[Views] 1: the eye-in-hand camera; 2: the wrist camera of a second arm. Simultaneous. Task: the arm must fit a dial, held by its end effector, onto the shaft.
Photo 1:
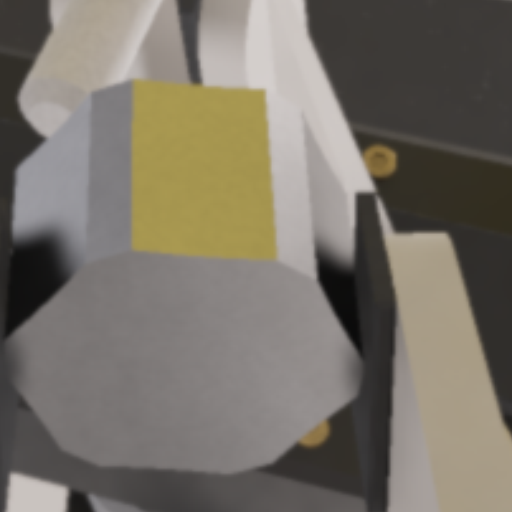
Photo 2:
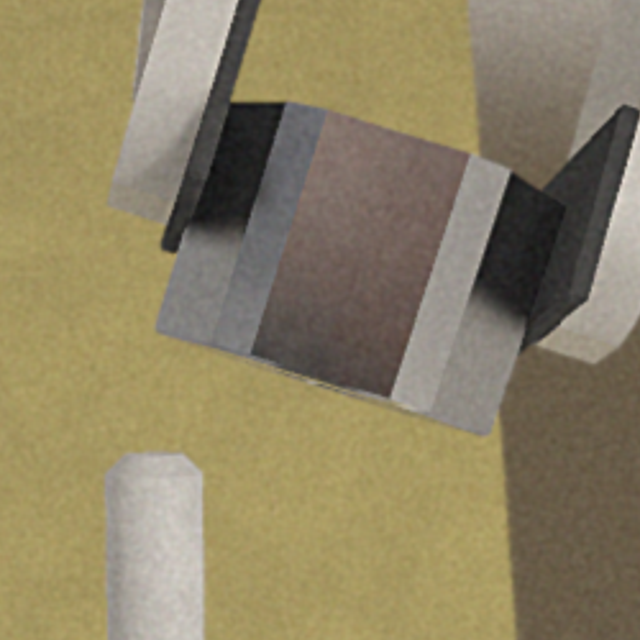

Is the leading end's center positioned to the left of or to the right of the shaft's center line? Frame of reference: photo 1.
right

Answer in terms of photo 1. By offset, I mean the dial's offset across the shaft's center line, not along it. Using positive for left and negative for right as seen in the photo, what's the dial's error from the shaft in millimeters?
-12 mm

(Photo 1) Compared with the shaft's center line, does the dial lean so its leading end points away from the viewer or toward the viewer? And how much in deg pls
away, 7 deg

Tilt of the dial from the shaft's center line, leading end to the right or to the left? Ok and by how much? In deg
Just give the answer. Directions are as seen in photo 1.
left, 17 deg

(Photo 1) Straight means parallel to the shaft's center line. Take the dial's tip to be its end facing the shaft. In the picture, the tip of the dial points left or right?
left

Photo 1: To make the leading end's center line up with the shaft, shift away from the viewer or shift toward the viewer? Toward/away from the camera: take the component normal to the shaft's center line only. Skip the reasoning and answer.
away

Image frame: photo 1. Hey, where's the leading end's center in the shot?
(180, 193)

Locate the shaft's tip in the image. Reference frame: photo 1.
(54, 121)

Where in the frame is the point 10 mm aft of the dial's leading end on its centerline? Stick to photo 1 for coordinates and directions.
(182, 286)

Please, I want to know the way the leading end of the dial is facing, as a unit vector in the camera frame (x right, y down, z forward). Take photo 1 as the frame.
[0.00, -0.64, 0.77]

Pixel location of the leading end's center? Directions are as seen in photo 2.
(320, 385)

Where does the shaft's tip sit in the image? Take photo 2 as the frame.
(153, 454)

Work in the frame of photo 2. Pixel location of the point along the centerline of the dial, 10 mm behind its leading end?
(361, 259)

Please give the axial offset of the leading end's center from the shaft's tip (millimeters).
5 mm

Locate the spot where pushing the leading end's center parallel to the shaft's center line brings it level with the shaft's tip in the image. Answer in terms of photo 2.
(320, 452)

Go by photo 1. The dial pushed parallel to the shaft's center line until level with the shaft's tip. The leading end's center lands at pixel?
(198, 149)

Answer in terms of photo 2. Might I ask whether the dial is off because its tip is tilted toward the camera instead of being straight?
Yes

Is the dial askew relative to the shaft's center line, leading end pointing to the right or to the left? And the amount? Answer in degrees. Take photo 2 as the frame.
left, 18 deg

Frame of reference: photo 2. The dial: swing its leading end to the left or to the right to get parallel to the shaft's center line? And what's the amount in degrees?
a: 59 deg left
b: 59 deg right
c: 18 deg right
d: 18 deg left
c
